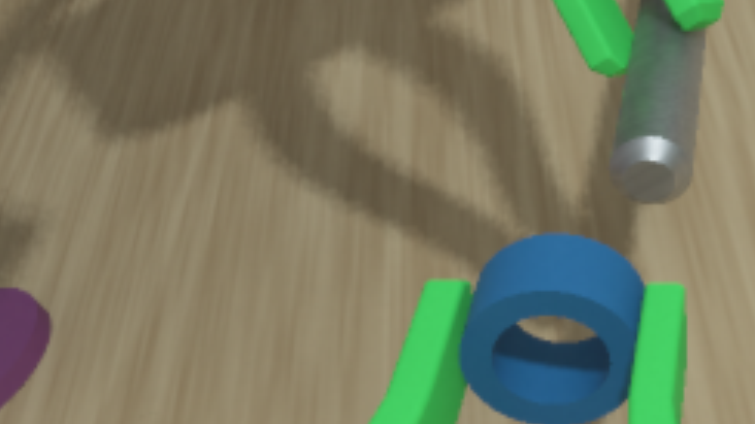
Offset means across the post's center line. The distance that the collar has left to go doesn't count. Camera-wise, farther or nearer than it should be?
Farther

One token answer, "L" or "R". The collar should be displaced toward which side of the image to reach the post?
R
